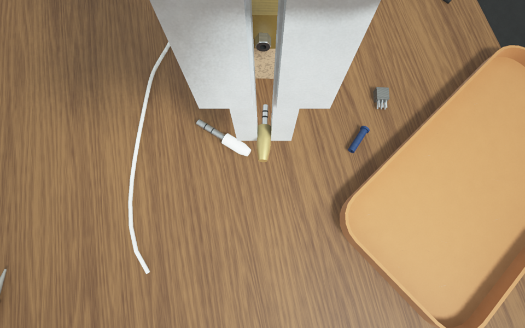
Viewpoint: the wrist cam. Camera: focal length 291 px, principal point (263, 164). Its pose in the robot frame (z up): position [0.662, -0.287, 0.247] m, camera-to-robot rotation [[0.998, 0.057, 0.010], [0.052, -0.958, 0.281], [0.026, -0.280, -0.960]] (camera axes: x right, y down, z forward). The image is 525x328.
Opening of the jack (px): (263, 47)
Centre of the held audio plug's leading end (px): (265, 105)
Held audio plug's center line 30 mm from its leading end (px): (263, 152)
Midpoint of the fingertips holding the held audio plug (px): (264, 133)
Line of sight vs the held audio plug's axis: 62°
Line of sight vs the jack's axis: 52°
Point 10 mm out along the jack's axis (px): (263, 60)
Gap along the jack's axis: 38.8 mm
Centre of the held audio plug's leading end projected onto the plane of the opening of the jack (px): (265, 49)
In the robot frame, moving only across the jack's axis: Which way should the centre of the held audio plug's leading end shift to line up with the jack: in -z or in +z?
+z
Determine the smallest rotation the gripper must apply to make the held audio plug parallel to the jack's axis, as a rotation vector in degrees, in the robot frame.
[0, 0, 3]
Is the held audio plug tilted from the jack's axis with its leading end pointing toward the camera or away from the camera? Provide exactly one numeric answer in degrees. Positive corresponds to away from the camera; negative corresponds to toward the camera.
0
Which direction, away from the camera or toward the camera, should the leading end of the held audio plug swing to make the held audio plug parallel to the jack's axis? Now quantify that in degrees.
0°
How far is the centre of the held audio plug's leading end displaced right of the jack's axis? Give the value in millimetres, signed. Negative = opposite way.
1.5
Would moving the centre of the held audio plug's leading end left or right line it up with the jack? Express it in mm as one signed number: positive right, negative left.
-1.5
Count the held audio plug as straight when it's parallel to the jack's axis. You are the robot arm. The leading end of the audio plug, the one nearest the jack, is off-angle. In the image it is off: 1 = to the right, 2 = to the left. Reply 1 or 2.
1
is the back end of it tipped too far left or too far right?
left
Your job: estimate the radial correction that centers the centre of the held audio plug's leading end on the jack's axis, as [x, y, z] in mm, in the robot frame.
[-1.6, -0.1, 2.5]
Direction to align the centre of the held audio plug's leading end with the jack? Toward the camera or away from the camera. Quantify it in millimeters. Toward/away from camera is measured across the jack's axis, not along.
Toward, 2.5 mm
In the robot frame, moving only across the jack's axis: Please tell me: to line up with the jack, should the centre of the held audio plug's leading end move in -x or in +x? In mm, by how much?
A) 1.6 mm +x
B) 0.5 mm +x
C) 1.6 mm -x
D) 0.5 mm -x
C
